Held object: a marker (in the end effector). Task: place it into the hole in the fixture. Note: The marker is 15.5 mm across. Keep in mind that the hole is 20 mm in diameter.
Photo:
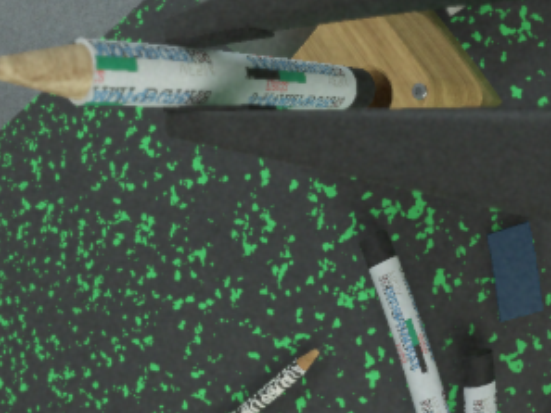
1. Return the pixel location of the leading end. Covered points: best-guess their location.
(359, 89)

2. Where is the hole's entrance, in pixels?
(369, 95)

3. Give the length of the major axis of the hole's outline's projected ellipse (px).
52

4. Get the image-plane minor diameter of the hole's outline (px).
42

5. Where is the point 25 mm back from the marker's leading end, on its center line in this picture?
(322, 86)

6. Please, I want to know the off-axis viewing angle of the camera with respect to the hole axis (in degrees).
30

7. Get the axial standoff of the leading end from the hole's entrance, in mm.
9

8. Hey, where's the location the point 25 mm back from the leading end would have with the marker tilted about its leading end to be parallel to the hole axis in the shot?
(322, 86)

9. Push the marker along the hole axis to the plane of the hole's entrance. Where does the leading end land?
(371, 90)

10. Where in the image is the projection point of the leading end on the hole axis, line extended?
(357, 94)

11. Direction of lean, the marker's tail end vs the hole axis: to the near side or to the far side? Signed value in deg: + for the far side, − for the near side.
0
